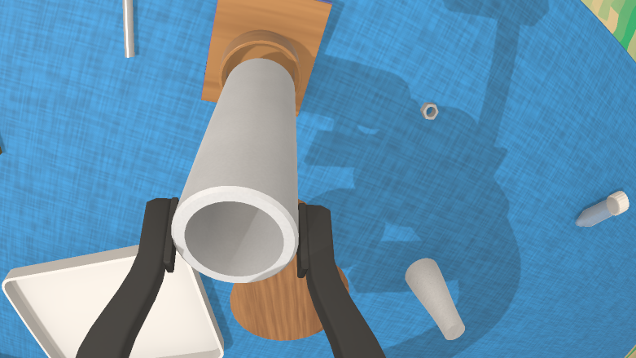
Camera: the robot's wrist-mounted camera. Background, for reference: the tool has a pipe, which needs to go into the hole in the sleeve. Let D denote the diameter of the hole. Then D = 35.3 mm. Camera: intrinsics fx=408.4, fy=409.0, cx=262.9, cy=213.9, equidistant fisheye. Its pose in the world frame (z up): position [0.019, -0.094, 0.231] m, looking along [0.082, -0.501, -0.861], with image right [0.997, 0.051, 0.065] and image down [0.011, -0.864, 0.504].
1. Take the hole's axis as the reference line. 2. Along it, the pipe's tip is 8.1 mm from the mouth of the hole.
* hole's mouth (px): (260, 79)
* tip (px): (259, 91)
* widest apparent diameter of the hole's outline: 70 px
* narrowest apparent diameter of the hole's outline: 62 px
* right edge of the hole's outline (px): (295, 79)
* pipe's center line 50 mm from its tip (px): (251, 137)
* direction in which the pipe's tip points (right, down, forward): [0.06, -0.62, 0.79]
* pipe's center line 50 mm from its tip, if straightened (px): (260, 149)
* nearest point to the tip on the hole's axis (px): (260, 86)
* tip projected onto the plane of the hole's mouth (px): (259, 84)
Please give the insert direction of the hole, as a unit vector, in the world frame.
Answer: [0.04, 0.24, -0.97]
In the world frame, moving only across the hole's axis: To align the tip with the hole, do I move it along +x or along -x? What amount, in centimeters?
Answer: +x, 0.02 cm
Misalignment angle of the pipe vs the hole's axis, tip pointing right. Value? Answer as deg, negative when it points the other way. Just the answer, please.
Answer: +4
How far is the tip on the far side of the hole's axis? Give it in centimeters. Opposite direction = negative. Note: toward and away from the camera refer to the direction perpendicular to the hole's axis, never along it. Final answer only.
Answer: +0.28
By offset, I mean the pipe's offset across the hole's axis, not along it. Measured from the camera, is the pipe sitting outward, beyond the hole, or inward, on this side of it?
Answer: Outward
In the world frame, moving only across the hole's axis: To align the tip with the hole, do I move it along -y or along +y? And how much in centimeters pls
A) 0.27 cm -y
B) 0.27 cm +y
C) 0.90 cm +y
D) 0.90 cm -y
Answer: B
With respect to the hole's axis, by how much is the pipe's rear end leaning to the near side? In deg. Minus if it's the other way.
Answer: +6
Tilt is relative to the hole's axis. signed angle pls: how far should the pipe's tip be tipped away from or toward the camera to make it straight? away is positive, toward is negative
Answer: -6°
